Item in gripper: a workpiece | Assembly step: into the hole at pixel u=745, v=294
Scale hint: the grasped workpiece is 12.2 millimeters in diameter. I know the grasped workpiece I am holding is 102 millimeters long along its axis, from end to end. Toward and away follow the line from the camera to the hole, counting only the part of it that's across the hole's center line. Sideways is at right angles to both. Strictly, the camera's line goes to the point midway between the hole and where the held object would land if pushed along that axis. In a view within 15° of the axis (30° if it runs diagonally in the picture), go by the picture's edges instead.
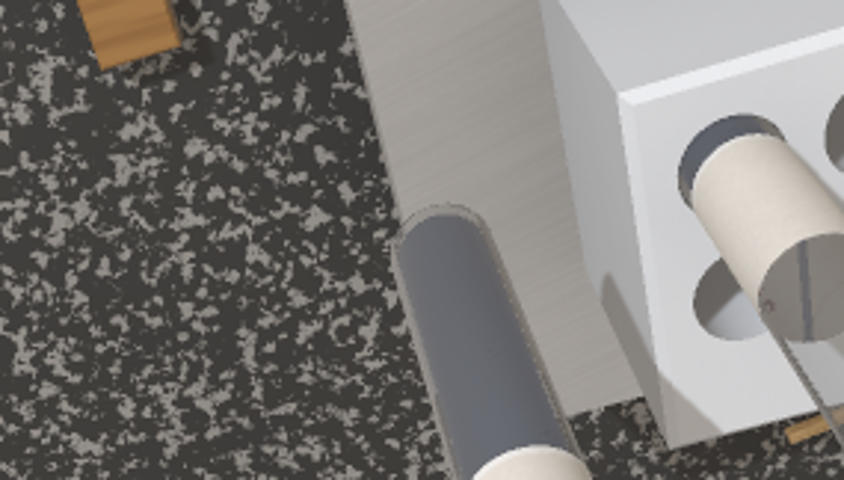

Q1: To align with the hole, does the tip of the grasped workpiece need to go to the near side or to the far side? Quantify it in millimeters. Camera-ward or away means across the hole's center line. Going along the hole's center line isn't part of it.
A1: far side, 26 mm
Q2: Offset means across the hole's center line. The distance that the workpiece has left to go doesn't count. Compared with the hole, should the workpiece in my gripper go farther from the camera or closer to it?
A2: It should go farther from the camera.
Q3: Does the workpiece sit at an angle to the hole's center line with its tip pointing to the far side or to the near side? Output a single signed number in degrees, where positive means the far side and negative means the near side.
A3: -2
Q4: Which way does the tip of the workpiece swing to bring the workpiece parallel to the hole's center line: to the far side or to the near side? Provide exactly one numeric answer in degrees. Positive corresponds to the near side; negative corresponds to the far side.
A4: -2
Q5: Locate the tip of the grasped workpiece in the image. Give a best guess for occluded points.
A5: (440, 248)
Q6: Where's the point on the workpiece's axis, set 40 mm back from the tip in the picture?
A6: (505, 436)
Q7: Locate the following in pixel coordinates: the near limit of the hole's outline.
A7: (728, 252)
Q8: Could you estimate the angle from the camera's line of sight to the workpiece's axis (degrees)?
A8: 29°
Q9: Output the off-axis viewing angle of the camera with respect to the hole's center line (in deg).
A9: 33°
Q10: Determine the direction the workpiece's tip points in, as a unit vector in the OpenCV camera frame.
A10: [-0.07, -0.64, 0.77]
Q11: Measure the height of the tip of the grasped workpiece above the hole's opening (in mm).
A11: 2 mm
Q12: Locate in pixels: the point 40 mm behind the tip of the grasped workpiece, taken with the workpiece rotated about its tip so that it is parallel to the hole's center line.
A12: (495, 429)
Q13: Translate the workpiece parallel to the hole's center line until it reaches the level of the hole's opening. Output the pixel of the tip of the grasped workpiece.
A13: (437, 239)
